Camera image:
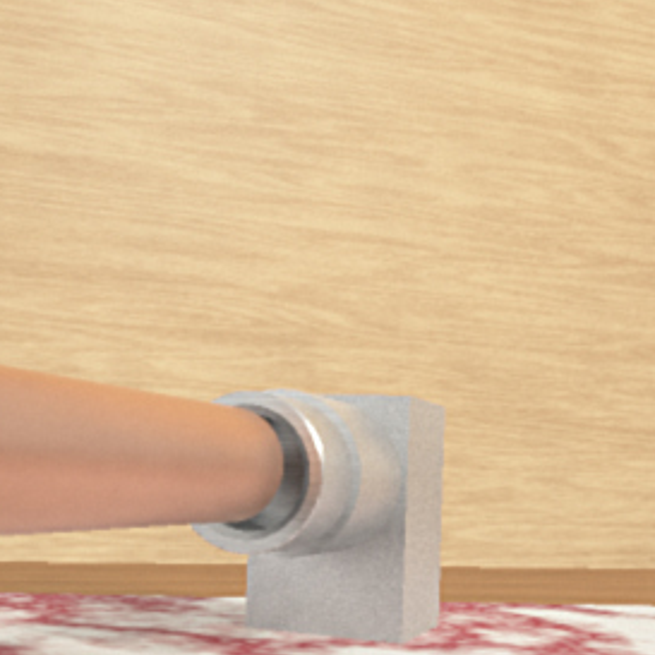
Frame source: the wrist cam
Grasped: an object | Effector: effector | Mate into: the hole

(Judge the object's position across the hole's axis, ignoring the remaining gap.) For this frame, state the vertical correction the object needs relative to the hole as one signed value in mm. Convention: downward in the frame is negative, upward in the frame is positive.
-1 mm
